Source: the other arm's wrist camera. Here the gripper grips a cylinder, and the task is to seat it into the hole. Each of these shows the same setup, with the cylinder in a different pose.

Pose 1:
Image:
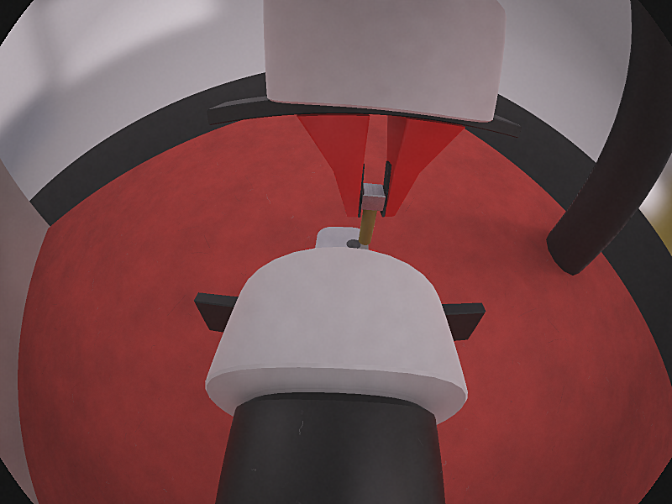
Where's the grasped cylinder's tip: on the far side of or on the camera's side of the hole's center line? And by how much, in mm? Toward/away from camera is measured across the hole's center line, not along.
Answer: 1.3 mm to the far side
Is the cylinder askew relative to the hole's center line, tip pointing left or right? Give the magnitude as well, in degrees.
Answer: 3° left
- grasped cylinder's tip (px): (364, 240)
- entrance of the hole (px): (353, 244)
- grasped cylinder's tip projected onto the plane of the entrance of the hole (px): (364, 243)
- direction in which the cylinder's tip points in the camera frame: [-0.04, 0.66, 0.75]

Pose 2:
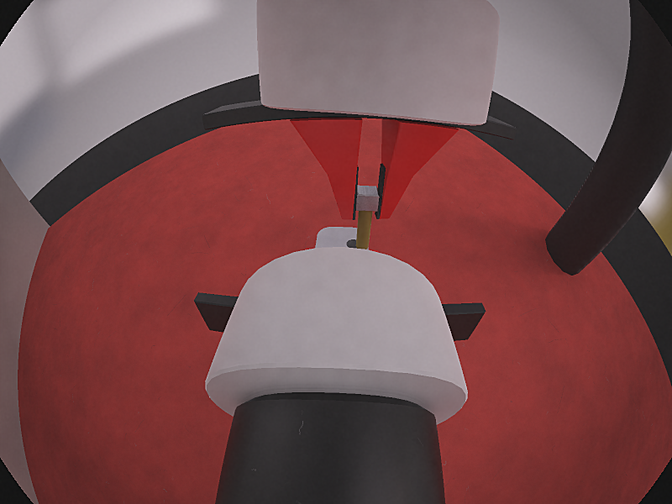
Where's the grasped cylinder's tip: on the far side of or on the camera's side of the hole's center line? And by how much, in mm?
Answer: 1.0 mm to the camera's side
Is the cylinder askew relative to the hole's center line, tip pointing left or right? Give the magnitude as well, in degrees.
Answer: 0°
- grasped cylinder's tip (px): (362, 245)
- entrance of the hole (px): (353, 244)
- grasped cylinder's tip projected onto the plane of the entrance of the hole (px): (362, 246)
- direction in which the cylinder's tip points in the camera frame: [-0.01, 0.75, 0.66]

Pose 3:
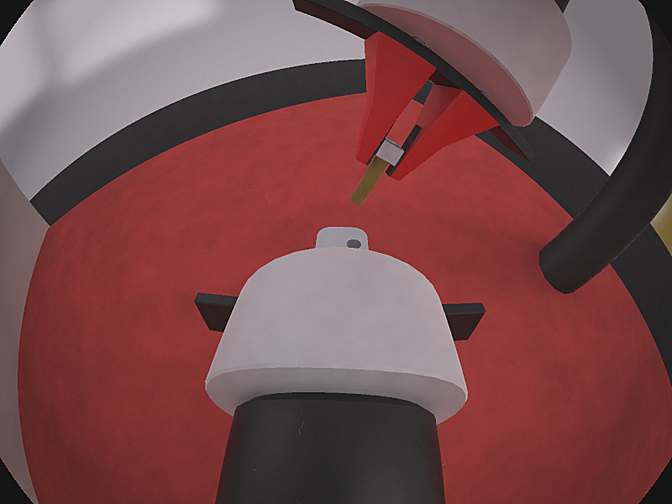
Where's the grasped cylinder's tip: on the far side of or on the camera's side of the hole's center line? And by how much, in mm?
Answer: 1.3 mm to the far side
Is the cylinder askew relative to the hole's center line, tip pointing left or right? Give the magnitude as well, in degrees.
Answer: 26° left
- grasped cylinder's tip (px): (356, 201)
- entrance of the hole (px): (353, 244)
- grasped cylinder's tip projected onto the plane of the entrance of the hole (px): (353, 242)
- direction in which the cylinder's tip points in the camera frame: [-0.45, 0.70, 0.55]
